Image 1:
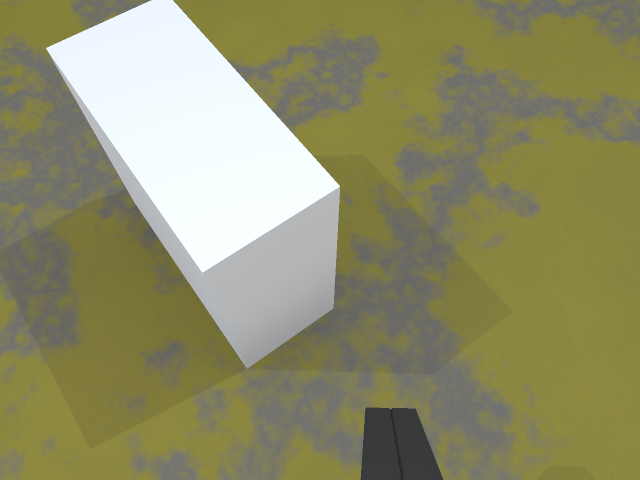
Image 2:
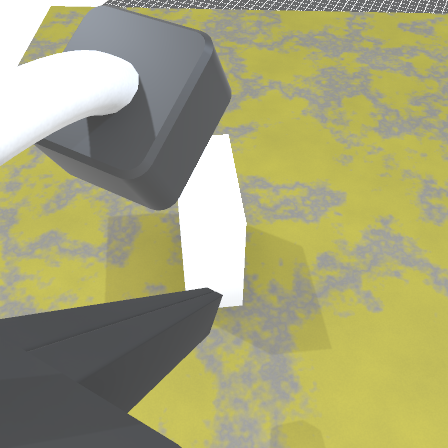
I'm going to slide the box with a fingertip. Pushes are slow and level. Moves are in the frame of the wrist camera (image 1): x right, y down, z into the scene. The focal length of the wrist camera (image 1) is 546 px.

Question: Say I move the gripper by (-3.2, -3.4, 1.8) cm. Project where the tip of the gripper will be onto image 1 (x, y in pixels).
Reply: (207, 232)

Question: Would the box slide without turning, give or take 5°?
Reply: No

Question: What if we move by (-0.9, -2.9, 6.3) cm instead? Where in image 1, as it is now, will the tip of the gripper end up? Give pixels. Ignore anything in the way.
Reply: (326, 250)

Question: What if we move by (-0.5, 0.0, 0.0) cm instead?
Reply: (357, 447)

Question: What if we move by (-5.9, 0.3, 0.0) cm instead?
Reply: (8, 465)

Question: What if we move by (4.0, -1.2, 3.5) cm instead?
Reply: (549, 333)
